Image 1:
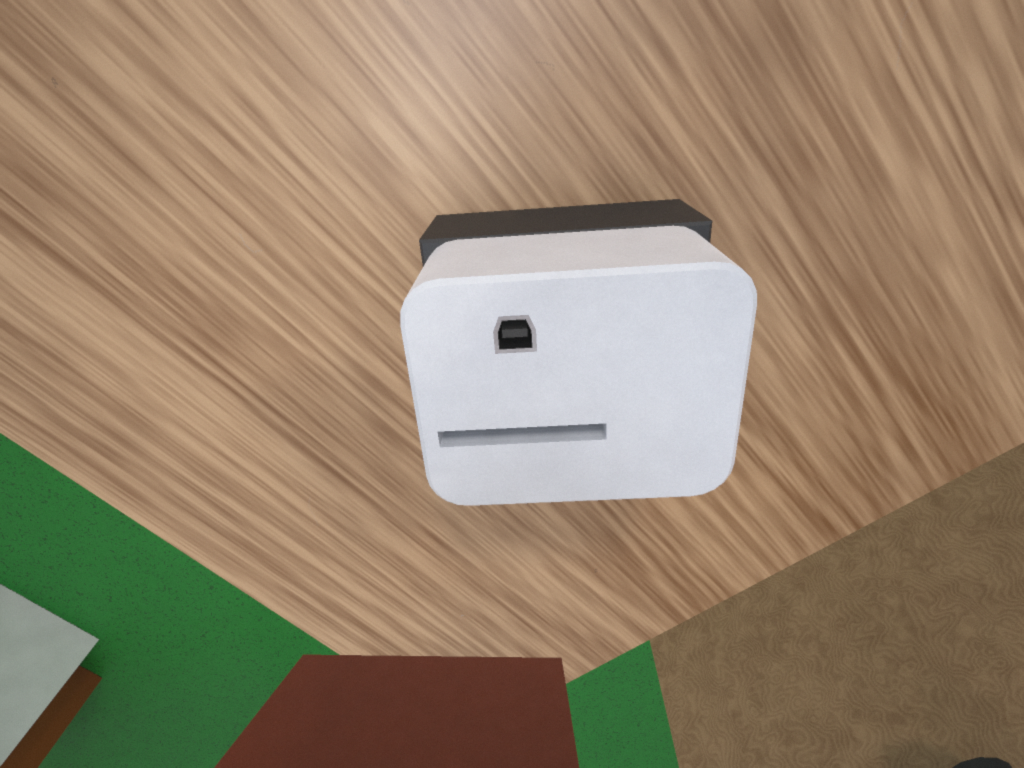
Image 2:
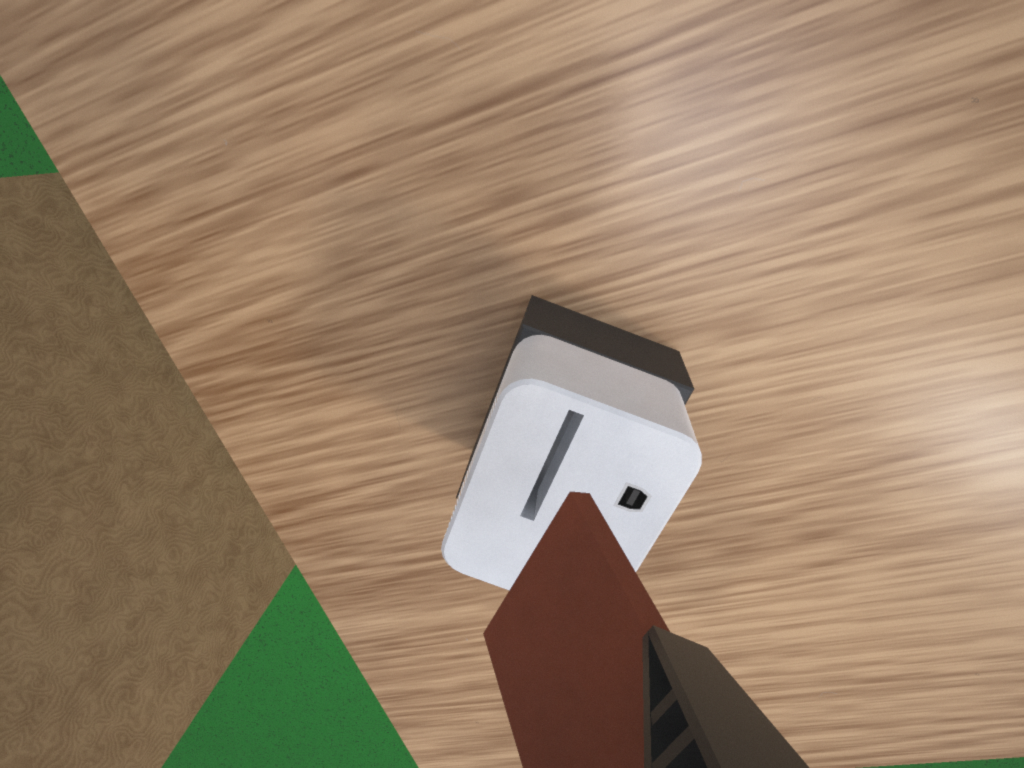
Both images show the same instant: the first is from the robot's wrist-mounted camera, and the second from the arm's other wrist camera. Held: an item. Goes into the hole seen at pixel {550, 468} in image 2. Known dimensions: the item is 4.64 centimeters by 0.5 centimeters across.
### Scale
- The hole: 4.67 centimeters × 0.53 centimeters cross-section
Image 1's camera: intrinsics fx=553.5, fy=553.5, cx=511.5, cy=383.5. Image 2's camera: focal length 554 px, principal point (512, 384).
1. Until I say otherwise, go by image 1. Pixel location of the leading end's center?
(432, 669)
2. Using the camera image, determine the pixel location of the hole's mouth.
(521, 435)
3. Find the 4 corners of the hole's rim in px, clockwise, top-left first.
(437, 431), (606, 423), (606, 439), (439, 447)
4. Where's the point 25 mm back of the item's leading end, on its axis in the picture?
(403, 765)
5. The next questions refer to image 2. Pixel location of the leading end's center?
(532, 567)
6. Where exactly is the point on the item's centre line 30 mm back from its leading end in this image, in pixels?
(588, 705)
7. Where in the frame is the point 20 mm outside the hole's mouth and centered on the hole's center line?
(546, 504)
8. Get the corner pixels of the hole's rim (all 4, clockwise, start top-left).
(568, 409), (584, 415), (533, 521), (519, 516)
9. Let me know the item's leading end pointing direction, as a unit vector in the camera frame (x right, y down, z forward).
[-0.31, -0.57, 0.76]
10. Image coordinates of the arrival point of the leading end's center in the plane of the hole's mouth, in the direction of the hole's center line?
(550, 422)
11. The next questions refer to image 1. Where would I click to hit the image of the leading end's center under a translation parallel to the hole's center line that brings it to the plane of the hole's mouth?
(465, 457)
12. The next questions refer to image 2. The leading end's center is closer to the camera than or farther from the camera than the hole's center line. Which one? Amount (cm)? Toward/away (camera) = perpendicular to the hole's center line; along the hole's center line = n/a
Closer, 1.8 cm
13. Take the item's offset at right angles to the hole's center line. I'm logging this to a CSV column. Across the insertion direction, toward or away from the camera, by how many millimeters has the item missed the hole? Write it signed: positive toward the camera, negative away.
18
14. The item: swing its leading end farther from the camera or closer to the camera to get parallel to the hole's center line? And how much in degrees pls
Farther, 10 degrees
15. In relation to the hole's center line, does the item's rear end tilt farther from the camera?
Yes
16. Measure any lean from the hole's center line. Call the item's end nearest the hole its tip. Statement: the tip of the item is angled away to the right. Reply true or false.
false
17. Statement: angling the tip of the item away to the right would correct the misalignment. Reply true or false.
true
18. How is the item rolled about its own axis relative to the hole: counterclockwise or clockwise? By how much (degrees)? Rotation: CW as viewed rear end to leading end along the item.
Clockwise, 4 degrees
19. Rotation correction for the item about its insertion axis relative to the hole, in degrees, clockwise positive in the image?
-4
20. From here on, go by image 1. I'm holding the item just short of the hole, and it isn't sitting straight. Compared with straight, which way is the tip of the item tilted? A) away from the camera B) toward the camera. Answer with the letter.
A
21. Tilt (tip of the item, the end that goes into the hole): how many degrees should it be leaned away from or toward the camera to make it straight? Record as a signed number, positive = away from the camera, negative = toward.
-27°
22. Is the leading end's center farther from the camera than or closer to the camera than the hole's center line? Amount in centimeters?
Farther, 0.9 cm
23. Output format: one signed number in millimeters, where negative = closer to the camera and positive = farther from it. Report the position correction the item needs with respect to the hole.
-9
